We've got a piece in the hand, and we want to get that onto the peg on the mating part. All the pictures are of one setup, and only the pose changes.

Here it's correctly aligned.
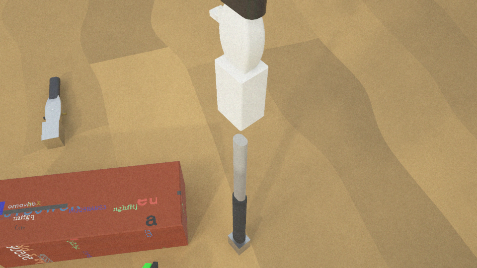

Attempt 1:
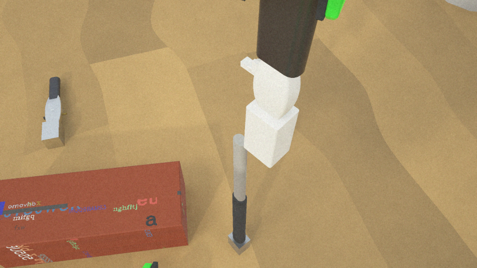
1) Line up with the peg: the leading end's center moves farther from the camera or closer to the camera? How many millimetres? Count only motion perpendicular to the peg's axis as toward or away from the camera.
6.1 mm farther
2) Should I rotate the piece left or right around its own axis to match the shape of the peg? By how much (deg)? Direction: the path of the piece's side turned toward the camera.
7 deg left
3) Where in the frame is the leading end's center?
[266, 148]
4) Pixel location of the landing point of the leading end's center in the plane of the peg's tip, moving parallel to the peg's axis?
[265, 157]
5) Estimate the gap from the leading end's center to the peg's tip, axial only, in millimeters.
4.9

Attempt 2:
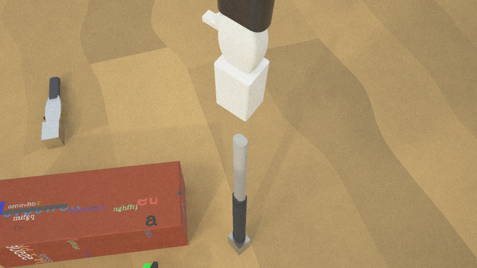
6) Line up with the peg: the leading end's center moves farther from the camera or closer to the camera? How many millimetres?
3.0 mm closer
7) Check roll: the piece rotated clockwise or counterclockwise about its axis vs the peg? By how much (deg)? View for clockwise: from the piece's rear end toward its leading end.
14 deg counterclockwise
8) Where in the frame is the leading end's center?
[239, 101]
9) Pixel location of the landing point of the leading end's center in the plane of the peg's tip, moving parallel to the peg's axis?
[239, 132]
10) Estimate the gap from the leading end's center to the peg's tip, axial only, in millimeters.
15.5

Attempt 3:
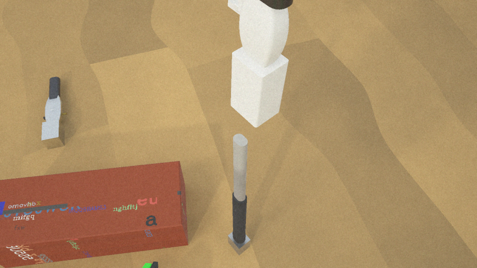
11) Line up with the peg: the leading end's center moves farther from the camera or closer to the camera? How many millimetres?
1.7 mm farther
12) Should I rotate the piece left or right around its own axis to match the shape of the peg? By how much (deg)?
1 deg left
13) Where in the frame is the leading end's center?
[254, 108]
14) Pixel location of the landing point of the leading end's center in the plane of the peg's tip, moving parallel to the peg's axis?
[252, 144]
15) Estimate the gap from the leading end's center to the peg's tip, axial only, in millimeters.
17.9

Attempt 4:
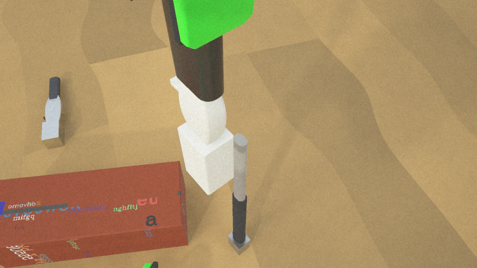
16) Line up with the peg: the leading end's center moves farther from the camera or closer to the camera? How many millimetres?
16.4 mm farther
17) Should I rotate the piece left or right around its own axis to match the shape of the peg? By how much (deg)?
0 deg
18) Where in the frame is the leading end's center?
[209, 173]
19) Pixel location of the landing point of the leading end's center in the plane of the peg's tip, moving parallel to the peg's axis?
[211, 185]
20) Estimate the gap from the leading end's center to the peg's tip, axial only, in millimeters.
7.3

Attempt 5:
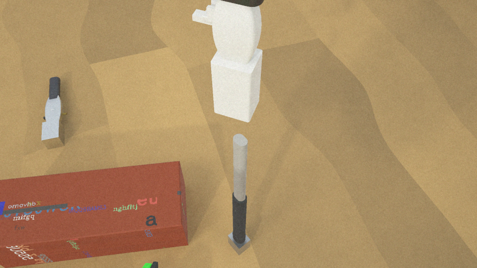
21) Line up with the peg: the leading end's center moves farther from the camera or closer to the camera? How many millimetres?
1.3 mm closer
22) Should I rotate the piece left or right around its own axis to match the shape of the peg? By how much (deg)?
30 deg left
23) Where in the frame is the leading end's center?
[236, 106]
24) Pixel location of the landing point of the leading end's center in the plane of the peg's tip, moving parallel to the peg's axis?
[236, 136]
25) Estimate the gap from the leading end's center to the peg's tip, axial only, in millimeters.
15.1
